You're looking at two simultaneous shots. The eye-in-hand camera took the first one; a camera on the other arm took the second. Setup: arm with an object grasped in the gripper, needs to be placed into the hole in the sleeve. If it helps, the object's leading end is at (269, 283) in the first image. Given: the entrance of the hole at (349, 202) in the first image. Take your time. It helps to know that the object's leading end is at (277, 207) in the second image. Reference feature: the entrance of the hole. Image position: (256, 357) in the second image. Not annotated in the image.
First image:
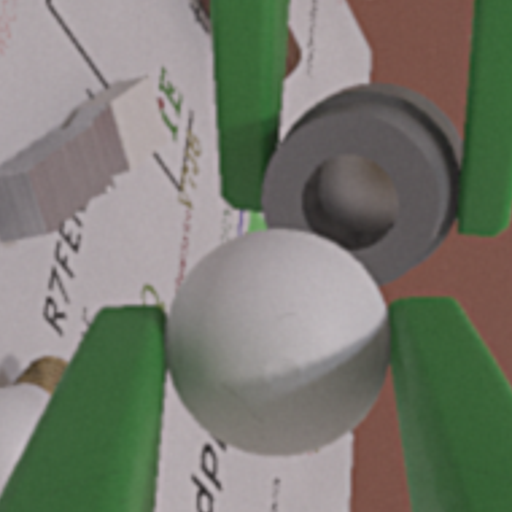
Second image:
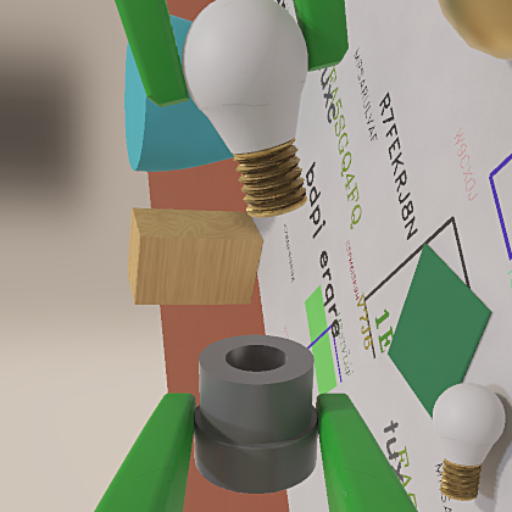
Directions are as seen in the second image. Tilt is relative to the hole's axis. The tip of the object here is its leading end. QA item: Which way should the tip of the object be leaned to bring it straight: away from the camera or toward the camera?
The tip should be leaned 2° toward the camera.
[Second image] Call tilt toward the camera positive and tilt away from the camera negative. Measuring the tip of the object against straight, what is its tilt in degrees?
-2°
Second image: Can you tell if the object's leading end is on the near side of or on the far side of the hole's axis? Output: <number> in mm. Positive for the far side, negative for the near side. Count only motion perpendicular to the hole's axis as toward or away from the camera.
4.3
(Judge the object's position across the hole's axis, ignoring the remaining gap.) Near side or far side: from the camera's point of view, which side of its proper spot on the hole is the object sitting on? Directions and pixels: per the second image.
Far side
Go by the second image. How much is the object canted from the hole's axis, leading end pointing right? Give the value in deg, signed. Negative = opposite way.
14
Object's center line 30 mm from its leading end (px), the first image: (279, 354)
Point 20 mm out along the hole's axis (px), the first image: (321, 233)
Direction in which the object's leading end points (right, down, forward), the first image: [-0.01, -0.16, 0.99]
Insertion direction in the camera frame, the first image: [0.23, -0.17, 0.96]
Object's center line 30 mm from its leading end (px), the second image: (238, 35)
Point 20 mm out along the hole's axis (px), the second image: (257, 261)
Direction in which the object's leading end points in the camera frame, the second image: [0.24, 0.86, 0.45]
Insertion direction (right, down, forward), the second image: [-0.01, 0.90, 0.44]
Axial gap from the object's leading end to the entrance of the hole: 29.2 mm
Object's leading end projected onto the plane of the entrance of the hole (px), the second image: (275, 348)
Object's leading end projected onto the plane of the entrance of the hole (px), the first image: (317, 232)
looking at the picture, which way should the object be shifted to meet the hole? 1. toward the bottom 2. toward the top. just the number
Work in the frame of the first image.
2
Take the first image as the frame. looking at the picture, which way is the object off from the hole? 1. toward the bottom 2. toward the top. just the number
1
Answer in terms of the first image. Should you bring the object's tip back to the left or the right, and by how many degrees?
The right, 14°
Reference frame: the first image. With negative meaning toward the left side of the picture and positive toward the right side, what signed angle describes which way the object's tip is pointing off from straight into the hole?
-14°
